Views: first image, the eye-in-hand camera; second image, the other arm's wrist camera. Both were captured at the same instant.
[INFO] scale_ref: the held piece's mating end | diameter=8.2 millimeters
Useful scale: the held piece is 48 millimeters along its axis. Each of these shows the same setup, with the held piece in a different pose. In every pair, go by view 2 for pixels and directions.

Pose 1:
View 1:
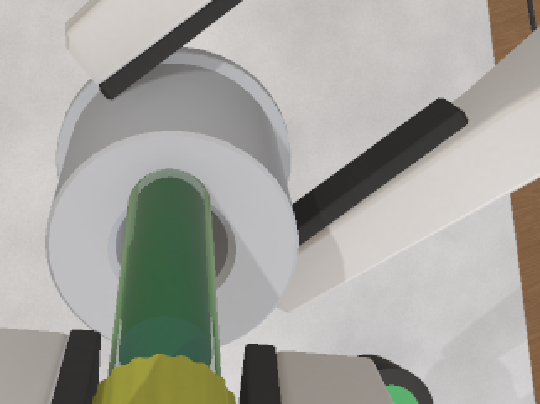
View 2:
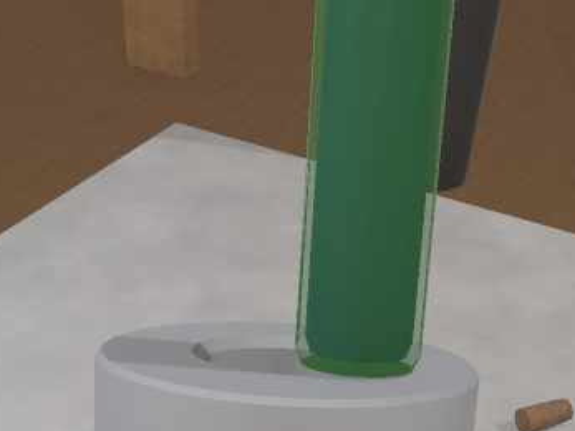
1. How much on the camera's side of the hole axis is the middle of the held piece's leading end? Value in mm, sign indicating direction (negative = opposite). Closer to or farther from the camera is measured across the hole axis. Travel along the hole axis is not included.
3
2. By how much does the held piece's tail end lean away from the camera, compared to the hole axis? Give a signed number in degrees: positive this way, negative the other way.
0.0
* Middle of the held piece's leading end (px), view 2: (356, 364)
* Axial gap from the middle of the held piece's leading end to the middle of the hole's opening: 0 mm

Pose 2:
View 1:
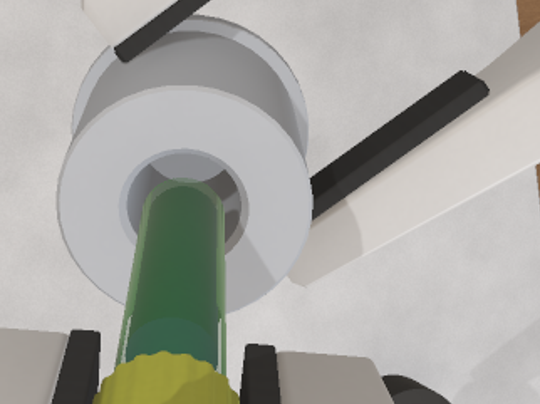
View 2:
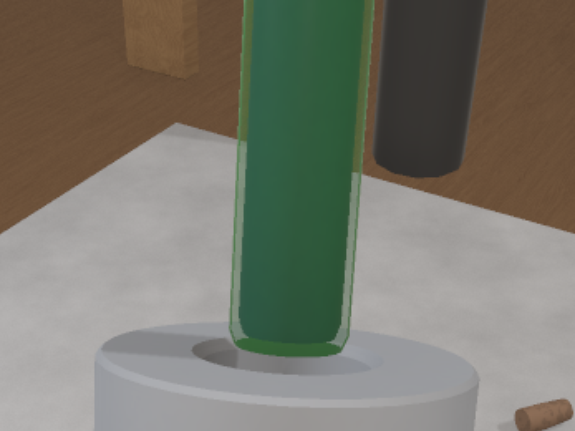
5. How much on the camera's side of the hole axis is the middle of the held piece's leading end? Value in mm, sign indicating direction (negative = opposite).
0
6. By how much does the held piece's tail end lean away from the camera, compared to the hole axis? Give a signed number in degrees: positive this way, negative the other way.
0.0
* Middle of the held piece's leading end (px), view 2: (288, 346)
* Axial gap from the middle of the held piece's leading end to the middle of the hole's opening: 1 mm

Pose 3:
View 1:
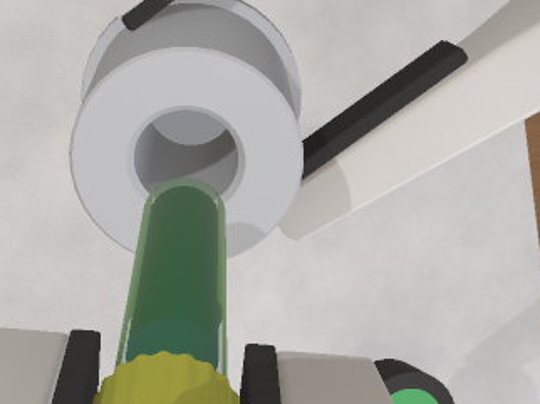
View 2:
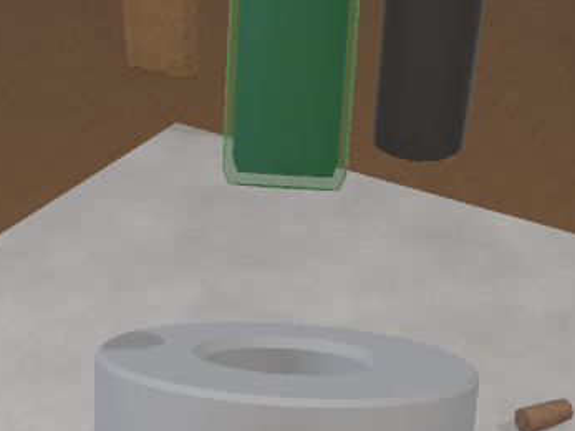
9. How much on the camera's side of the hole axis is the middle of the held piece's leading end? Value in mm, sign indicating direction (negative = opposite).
0
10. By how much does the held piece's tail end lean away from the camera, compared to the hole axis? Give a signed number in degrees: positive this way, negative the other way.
0.2
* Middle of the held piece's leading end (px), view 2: (283, 187)
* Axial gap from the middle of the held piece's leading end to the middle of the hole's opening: 11 mm
